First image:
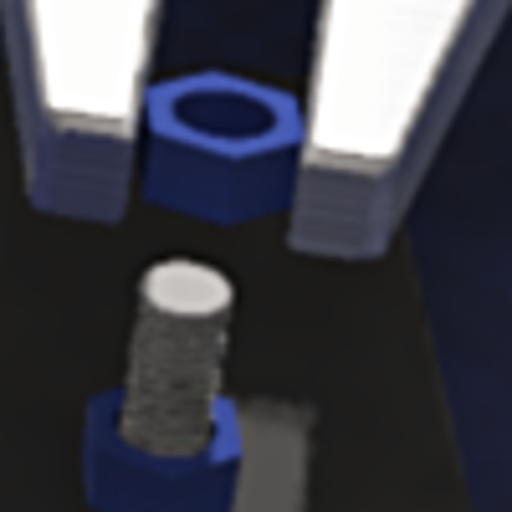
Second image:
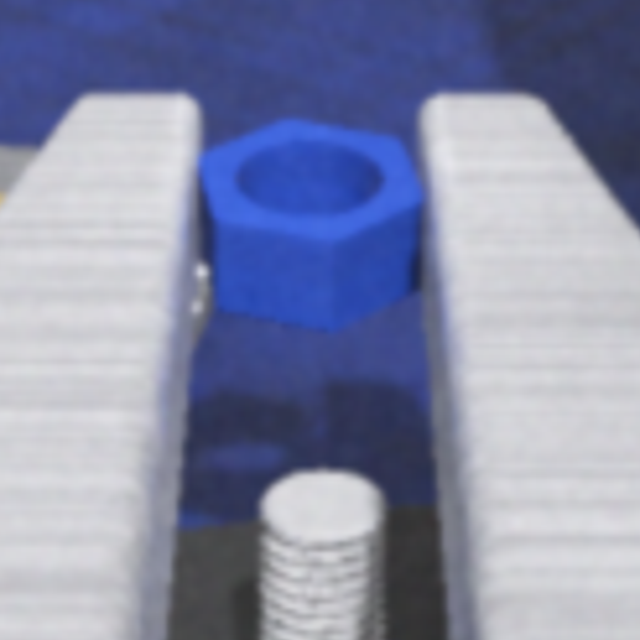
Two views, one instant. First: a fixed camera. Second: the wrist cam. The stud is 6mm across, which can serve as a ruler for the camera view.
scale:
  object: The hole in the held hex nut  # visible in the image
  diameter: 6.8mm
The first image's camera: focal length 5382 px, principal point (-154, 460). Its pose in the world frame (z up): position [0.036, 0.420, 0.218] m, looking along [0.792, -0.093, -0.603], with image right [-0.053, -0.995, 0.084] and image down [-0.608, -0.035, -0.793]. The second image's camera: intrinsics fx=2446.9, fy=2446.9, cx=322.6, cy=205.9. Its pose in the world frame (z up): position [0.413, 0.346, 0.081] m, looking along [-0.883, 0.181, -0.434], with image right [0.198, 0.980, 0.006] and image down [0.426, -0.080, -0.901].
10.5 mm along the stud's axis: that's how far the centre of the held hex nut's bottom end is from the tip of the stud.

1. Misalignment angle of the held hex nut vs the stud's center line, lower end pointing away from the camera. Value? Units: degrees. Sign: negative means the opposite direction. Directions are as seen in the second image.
5.7
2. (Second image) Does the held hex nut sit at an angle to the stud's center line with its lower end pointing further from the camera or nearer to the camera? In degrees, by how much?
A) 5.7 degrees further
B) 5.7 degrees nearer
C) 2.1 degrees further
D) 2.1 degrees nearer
A
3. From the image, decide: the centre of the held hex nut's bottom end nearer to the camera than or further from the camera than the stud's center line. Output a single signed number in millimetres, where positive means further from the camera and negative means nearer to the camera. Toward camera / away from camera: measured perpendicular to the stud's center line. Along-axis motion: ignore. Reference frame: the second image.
3.4
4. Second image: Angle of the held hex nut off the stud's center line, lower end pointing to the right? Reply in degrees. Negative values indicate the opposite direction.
-0.3
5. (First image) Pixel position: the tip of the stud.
(186, 288)
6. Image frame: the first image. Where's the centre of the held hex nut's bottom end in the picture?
(213, 185)
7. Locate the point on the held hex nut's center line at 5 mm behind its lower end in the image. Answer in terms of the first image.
(224, 115)
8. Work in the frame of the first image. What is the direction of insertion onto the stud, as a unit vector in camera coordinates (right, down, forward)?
[-0.08, 0.79, 0.60]
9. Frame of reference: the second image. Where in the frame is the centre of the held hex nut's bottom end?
(308, 271)
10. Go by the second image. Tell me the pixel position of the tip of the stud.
(323, 502)
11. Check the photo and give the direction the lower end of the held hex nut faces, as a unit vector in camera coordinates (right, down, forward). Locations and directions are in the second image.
[-0.01, 0.85, 0.52]
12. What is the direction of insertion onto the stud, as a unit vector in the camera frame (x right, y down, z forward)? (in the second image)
[-0.01, 0.90, 0.43]
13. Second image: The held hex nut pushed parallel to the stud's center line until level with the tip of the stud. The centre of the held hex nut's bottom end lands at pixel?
(307, 464)
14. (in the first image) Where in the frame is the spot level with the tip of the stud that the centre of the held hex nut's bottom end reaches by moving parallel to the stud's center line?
(193, 320)
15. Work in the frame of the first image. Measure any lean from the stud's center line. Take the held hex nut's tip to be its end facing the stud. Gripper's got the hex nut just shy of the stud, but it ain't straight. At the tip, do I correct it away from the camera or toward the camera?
Away
